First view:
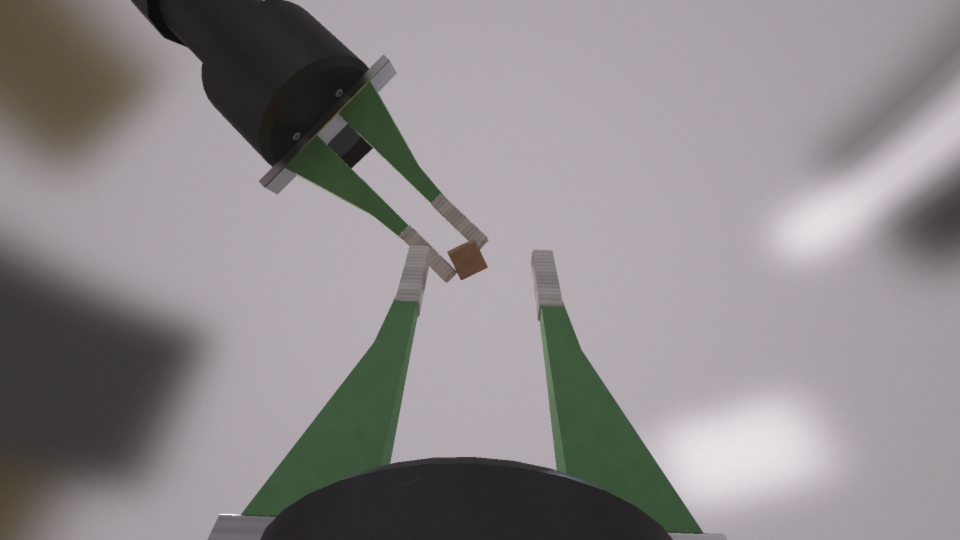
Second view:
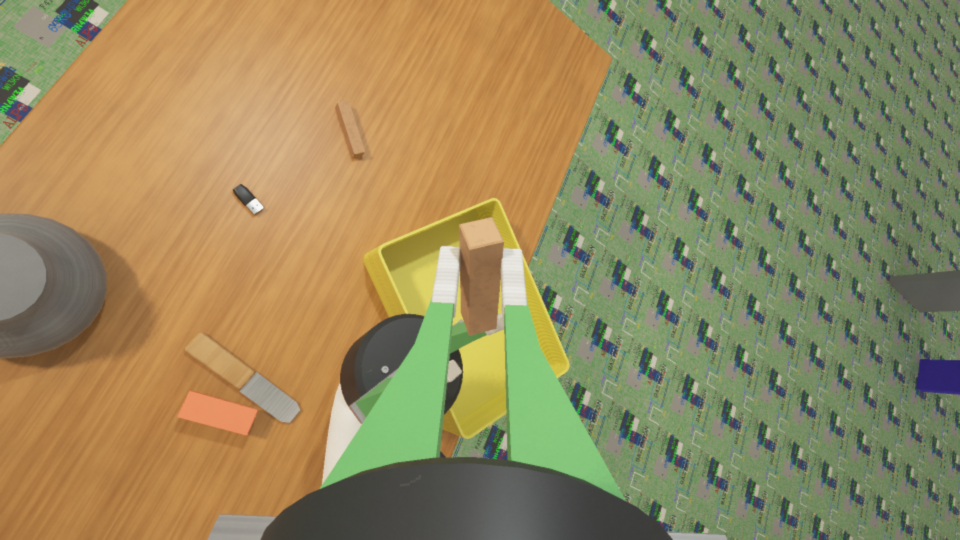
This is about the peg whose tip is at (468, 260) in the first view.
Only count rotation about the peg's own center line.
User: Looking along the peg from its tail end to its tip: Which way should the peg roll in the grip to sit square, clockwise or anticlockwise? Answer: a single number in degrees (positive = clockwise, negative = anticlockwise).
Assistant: 19.8
